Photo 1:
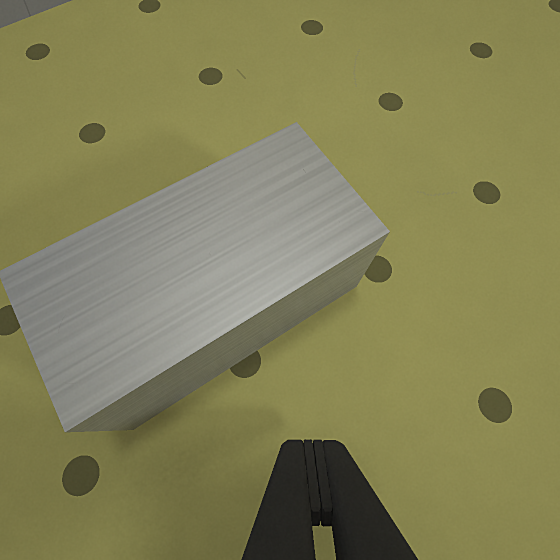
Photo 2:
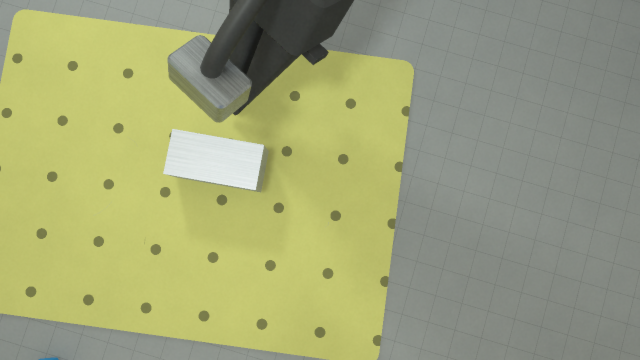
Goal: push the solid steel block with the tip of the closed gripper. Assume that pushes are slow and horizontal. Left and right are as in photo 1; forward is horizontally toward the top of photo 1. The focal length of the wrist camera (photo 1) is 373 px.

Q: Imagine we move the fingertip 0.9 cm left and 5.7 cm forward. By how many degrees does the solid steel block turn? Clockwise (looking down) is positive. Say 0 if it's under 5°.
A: -33
